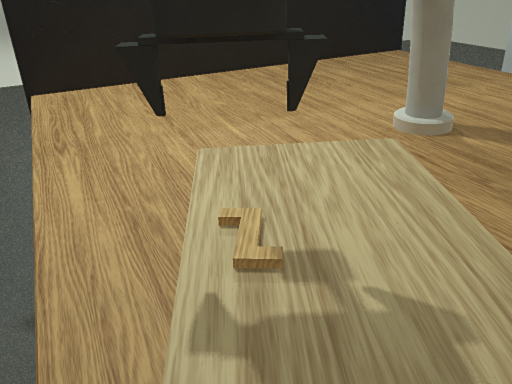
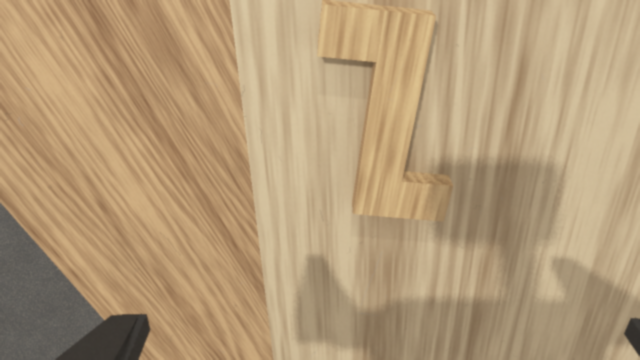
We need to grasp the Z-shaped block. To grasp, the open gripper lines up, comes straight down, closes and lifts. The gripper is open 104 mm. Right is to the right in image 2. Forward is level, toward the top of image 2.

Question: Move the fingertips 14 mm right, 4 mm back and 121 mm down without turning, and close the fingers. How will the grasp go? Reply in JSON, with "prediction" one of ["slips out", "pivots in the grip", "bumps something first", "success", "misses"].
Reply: {"prediction": "success"}

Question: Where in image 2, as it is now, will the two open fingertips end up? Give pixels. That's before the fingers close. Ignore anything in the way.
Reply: (267, 119) and (507, 121)

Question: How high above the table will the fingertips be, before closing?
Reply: 5 mm
